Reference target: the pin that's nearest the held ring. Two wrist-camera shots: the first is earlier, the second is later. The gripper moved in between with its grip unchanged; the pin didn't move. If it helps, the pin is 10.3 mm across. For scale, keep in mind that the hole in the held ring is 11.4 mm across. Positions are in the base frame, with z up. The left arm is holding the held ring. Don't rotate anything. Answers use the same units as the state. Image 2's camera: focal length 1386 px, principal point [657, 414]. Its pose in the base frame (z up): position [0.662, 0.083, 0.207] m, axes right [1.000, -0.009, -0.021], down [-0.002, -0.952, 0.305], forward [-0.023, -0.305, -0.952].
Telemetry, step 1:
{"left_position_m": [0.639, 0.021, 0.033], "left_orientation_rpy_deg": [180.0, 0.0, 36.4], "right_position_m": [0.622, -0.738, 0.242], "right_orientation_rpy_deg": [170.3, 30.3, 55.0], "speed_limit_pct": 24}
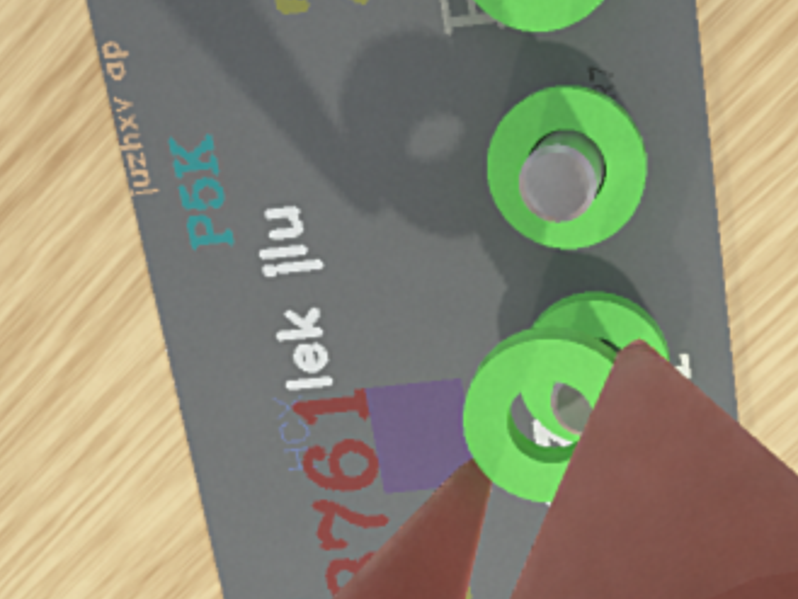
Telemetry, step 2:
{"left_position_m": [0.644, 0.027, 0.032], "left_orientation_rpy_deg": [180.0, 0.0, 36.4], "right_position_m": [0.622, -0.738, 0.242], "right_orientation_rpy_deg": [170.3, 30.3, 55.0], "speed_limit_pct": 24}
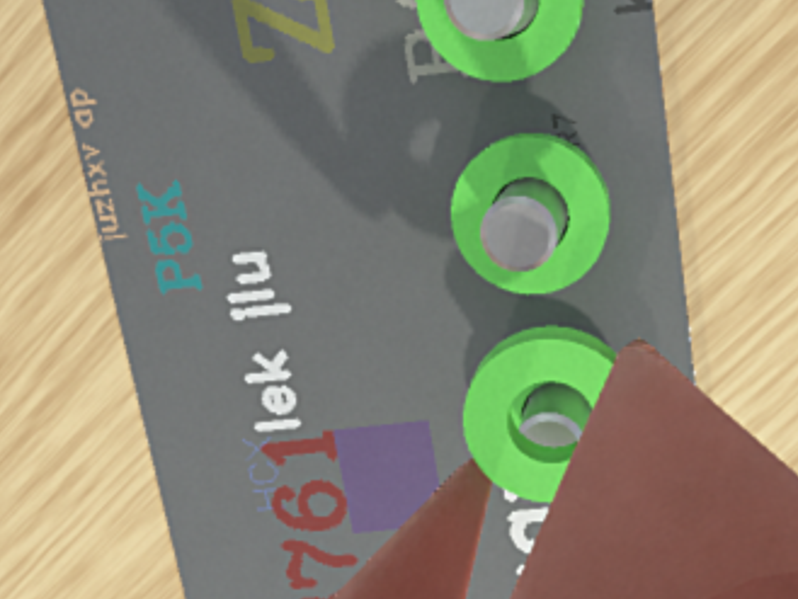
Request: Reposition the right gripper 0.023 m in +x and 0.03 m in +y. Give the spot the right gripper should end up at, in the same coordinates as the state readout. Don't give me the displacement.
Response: [0.645, -0.708, 0.242]

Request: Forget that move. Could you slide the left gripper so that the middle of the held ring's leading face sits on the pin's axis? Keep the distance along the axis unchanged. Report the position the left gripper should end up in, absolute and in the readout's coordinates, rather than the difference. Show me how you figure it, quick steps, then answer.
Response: Now at [0.644, 0.027, 0.032]
Move by [-0.002, -0.009, 0.000]
x: 0.644 - 0.002 = 0.642
y: 0.027 - 0.009 = 0.018
z: 0.032 + 0.000 = 0.032
Answer: [0.642, 0.018, 0.032]

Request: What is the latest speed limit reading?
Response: 24%
